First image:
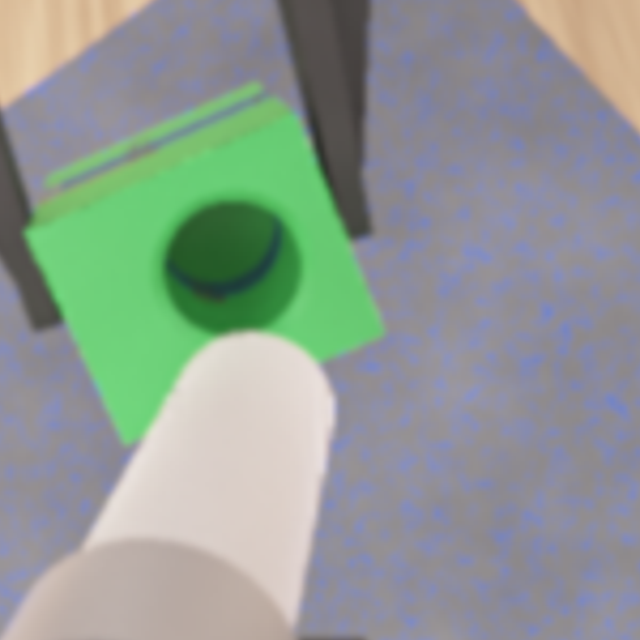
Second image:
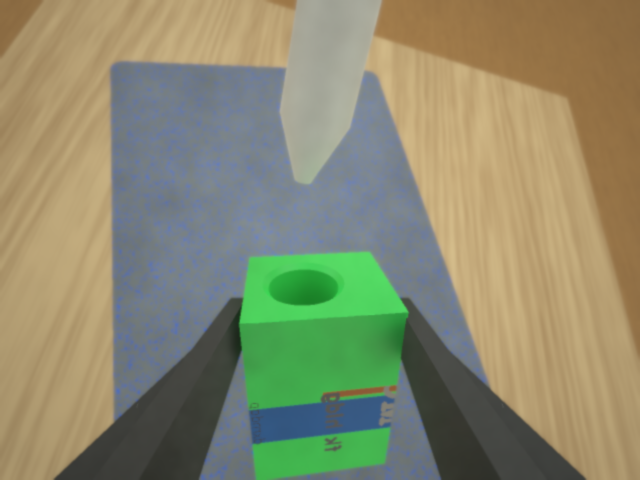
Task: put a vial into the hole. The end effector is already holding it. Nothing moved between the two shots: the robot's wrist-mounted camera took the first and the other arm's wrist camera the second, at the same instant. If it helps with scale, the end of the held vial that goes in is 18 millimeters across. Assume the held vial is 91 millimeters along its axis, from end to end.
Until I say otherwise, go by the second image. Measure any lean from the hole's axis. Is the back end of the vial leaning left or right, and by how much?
Right, 12°

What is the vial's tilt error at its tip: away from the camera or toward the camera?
The tip is off by 3° away from the camera.

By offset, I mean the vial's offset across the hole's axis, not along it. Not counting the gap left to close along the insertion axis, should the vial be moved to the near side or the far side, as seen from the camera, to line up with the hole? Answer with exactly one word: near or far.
near
